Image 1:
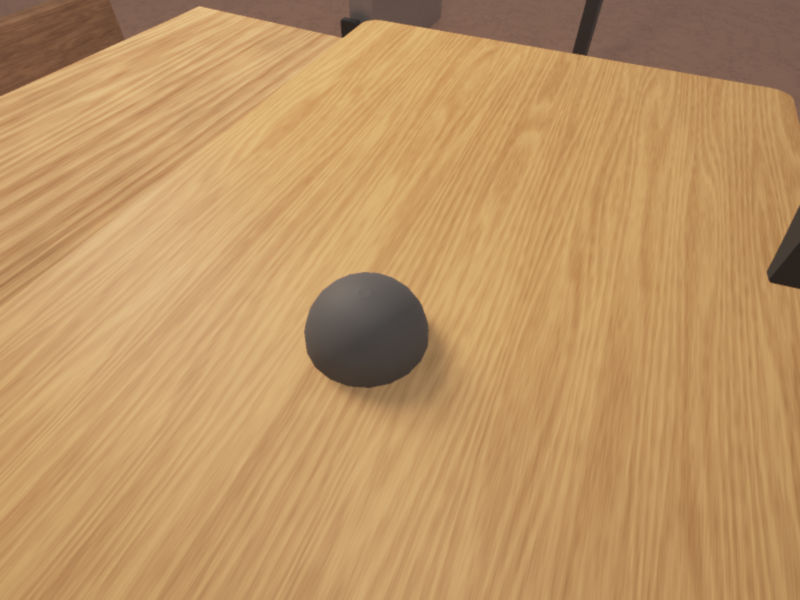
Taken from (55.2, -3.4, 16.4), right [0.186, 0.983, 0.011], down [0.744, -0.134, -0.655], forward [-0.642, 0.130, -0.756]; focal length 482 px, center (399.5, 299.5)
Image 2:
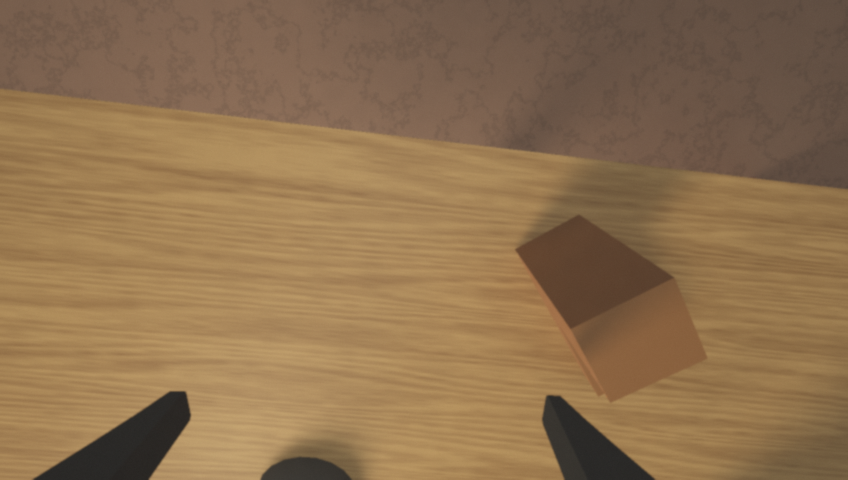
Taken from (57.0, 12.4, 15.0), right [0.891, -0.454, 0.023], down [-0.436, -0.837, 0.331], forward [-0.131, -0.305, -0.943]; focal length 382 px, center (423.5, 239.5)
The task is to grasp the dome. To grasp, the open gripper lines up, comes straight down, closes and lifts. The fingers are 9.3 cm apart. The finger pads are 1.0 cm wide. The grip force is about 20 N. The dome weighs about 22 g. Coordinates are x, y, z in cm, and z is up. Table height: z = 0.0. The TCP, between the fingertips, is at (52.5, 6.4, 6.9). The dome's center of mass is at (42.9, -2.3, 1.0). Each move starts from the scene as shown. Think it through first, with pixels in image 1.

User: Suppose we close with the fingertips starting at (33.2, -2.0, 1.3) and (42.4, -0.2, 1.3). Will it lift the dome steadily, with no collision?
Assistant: Open fingertips: (347, 176) and (414, 298)
Their height above the table: 1.3 cm
Way in: a finger hits the dome at (404, 291).
Answer: No

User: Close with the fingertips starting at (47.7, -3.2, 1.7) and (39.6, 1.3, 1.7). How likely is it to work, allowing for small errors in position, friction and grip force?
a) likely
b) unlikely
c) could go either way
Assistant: Open fingertips: (359, 421) and (435, 242)
Their height above the table: 1.7 cm
Way in: clear.
The fingers overlap it by 0.7 cm from their tips.
They meet a corner or a slope.
That's too steep for friction to hold.
Answer: b
